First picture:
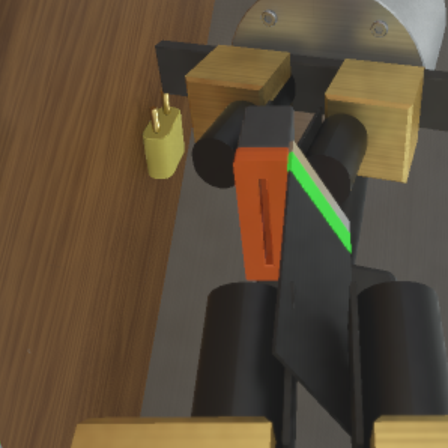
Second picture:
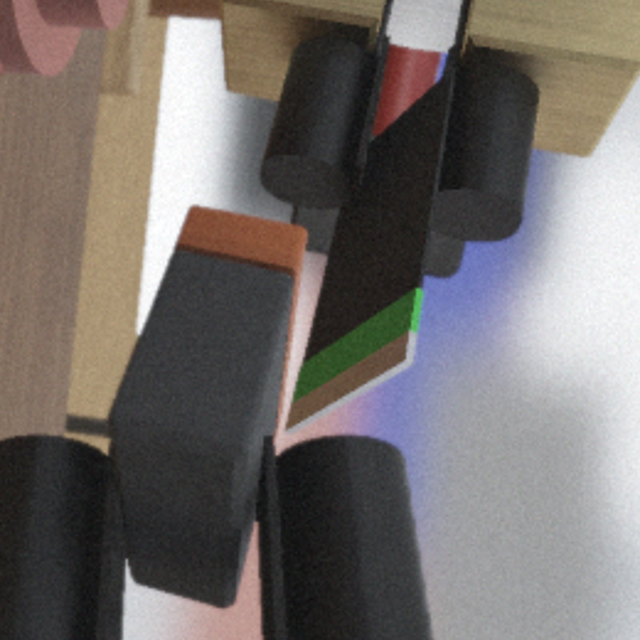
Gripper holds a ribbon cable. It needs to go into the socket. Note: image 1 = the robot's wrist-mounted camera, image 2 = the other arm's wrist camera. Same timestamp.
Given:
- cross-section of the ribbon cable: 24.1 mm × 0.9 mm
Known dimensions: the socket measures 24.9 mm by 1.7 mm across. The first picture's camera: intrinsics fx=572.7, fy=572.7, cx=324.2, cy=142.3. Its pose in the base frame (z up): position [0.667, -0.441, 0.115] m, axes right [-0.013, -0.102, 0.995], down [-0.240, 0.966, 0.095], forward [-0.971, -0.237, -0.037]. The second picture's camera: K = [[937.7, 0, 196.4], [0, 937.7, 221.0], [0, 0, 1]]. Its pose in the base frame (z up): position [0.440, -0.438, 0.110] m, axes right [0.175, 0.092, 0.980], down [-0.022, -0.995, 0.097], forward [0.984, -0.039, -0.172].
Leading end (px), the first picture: (320, 183)
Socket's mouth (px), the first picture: (265, 225)
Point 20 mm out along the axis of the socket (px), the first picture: (257, 293)
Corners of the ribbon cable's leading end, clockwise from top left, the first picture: (289, 142), (293, 140), (349, 220), (345, 222)
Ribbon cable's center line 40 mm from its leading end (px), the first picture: (320, 342)
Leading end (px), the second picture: (342, 401)
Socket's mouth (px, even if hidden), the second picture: (240, 322)
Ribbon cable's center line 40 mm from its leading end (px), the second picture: (391, 161)
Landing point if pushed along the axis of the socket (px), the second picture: (341, 406)
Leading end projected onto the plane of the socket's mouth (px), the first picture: (320, 181)
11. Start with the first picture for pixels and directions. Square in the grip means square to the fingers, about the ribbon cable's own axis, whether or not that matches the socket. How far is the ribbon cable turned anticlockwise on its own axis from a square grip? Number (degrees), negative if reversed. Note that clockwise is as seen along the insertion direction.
29
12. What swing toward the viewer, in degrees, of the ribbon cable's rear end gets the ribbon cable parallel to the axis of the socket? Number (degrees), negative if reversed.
0
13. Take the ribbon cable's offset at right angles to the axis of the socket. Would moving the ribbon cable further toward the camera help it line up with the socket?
No
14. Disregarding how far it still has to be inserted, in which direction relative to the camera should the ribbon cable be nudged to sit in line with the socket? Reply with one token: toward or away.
away
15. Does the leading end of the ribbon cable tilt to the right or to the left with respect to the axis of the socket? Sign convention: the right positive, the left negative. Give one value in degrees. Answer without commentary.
0
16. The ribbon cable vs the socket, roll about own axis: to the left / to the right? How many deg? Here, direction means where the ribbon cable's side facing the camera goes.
Left, 29°
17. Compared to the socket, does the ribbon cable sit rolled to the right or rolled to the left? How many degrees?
Left, 29°
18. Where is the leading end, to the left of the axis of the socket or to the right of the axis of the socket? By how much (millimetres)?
Right, 11.2 mm
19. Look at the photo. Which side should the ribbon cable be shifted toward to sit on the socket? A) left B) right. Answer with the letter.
A
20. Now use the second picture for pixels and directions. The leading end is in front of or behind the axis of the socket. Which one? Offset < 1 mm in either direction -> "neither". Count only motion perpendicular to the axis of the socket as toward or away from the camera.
Behind
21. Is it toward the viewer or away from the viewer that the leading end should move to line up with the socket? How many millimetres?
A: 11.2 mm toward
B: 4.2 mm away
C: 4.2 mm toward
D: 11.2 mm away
A
